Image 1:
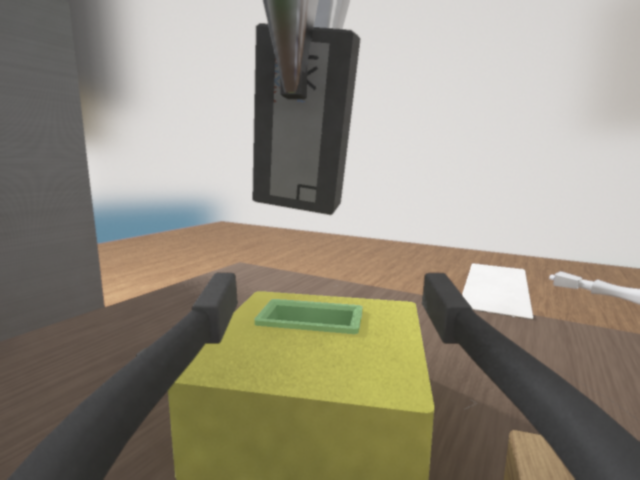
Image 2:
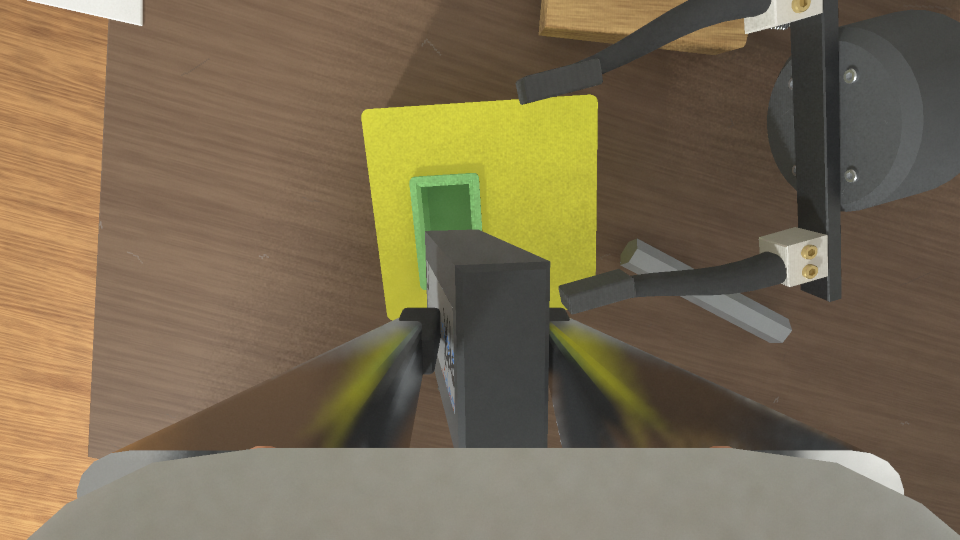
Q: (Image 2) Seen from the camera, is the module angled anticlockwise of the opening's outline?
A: No
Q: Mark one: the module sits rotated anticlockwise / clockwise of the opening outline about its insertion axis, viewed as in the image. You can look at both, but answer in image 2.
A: clockwise
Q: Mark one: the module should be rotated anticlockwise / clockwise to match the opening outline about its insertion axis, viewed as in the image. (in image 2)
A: anticlockwise
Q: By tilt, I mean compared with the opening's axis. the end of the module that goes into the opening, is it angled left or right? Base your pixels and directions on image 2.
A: left
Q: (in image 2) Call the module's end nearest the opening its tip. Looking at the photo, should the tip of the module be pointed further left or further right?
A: It should be pointed further right.
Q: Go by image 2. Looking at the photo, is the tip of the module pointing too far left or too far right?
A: It's pointing too far left.
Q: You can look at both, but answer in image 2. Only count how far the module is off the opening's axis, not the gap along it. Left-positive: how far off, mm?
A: -3.9 mm
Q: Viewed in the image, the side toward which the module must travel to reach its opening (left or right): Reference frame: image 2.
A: Left
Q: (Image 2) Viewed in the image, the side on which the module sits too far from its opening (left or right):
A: Right
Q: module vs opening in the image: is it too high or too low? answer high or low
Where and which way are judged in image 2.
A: low
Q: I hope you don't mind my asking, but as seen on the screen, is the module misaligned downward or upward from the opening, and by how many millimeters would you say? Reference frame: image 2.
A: Downward, 5.3 mm
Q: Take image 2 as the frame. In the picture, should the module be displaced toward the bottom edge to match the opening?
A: No
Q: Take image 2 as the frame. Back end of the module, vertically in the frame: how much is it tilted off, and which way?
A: 8°, up
